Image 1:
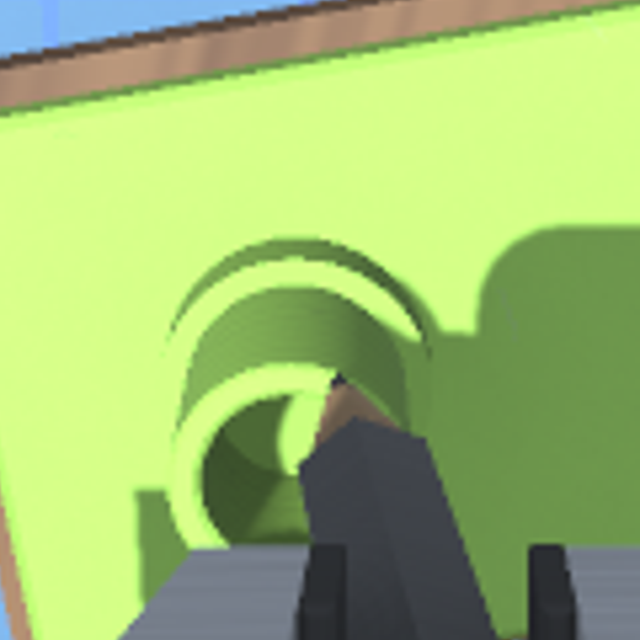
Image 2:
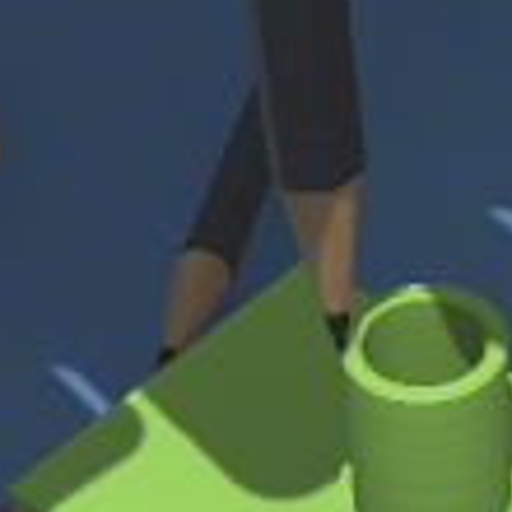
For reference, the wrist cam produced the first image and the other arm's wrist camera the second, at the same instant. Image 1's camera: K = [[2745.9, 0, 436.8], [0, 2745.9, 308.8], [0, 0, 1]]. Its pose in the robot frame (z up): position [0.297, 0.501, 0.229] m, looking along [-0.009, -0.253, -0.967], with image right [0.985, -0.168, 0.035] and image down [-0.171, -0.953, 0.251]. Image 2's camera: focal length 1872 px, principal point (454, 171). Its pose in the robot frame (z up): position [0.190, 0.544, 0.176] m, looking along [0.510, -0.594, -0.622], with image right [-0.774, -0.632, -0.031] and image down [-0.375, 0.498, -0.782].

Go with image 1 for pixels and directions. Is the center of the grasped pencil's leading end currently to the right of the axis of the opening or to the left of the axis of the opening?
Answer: right
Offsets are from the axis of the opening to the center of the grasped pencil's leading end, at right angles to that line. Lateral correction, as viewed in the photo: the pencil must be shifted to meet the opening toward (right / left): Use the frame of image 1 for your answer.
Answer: Left
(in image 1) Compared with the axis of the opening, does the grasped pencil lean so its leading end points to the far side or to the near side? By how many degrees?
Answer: near side, 1.3 degrees
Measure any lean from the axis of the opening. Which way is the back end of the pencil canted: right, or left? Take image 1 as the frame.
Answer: It's canted right.
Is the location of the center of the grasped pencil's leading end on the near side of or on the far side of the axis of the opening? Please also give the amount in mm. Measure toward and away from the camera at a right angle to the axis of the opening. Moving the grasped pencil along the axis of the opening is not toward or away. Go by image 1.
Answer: near side, 8.1 mm
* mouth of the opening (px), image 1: (291, 484)
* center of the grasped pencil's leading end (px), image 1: (337, 380)
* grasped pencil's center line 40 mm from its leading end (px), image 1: (399, 598)
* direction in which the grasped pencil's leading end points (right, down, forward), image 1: [-0.12, -0.27, 0.95]
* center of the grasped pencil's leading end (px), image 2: (341, 349)
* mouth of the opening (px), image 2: (424, 338)
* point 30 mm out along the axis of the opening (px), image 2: (410, 98)
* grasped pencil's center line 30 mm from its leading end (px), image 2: (307, 92)
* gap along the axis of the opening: 1.3 mm
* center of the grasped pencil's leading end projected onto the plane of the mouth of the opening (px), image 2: (342, 358)
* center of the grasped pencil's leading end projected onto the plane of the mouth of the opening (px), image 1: (337, 375)
